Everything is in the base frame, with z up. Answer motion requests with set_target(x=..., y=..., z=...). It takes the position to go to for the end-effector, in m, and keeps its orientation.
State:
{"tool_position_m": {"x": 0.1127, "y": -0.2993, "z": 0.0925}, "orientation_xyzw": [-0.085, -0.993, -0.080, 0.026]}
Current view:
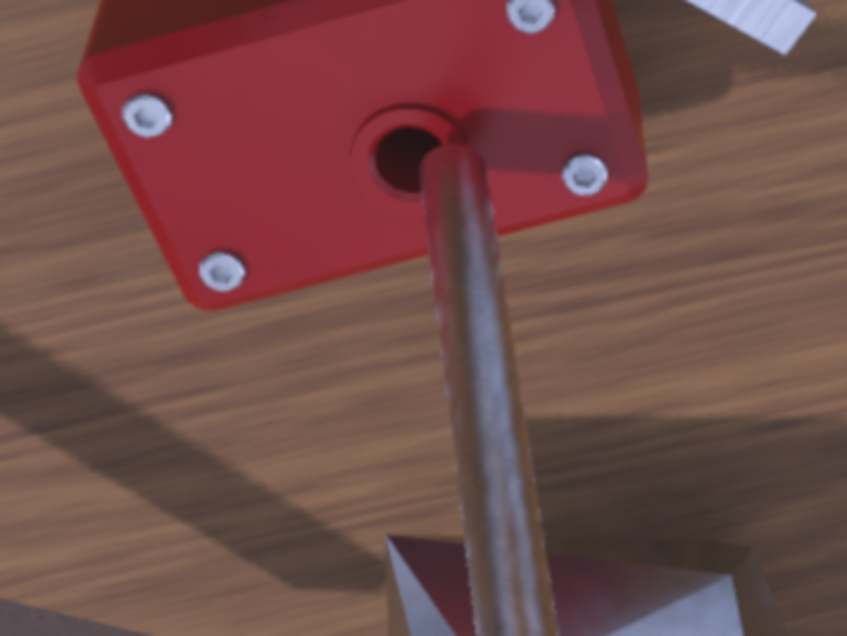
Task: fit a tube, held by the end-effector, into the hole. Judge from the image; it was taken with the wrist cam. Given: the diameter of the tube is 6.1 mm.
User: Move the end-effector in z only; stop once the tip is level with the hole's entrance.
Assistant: set_target(x=0.1127, y=-0.2993, z=0.0884)
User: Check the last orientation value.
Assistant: [-0.085, -0.993, -0.080, 0.026]
